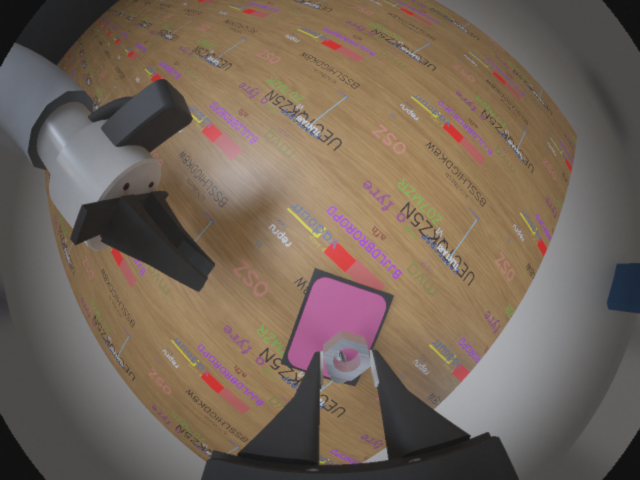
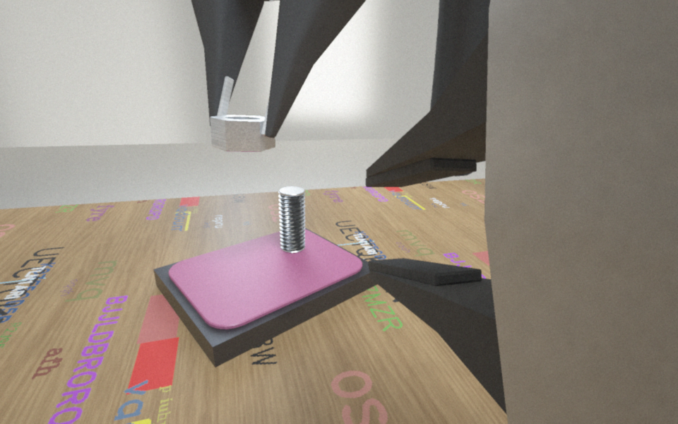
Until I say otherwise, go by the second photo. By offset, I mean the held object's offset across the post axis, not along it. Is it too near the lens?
Yes

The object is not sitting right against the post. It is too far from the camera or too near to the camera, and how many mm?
Too near to the camera, by 28 mm.

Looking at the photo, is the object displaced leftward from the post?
Yes
